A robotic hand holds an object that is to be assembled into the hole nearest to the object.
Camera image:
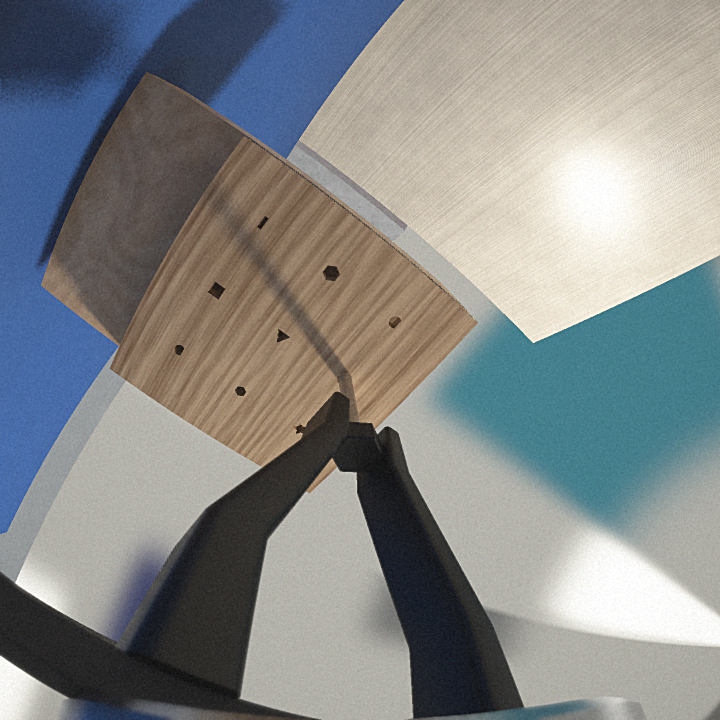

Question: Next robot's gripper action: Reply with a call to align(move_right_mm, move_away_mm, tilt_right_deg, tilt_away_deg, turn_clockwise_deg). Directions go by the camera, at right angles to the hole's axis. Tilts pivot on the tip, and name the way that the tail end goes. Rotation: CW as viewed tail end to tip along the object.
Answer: align(-0.2, 0.5, -4, -3, 0)
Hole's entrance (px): (344, 379)
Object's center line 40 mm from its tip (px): (357, 454)
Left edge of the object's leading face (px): (338, 379)
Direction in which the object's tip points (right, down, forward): [-0.11, -0.47, 0.87]
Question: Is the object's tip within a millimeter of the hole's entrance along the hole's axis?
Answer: Yes
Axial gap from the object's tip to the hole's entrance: 0.3 mm
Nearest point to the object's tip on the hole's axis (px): (344, 380)
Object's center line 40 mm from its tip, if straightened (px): (347, 449)
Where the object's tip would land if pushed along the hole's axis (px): (344, 378)
